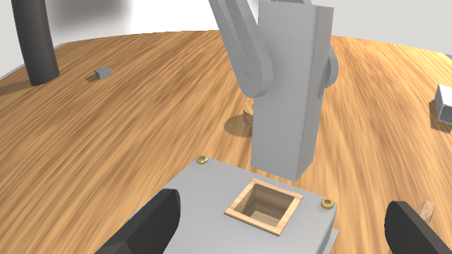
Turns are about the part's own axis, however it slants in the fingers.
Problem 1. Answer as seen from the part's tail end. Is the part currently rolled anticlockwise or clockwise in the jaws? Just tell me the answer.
anticlockwise
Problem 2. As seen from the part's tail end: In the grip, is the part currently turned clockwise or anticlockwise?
anticlockwise
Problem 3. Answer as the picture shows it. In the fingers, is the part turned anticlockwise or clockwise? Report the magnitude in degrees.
29 degrees anticlockwise
